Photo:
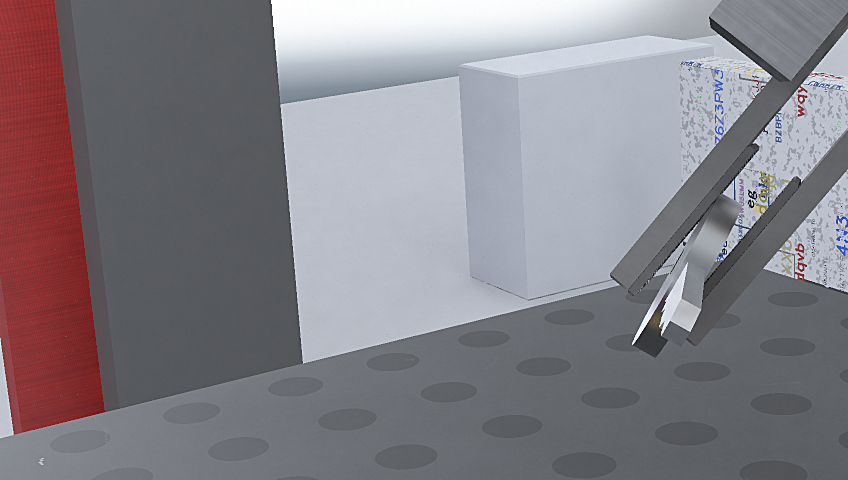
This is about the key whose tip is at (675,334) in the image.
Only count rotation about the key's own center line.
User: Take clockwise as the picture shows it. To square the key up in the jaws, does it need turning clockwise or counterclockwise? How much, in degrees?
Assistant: Clockwise, 10°
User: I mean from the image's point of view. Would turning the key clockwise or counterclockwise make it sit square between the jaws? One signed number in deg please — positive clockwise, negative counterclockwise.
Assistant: 10
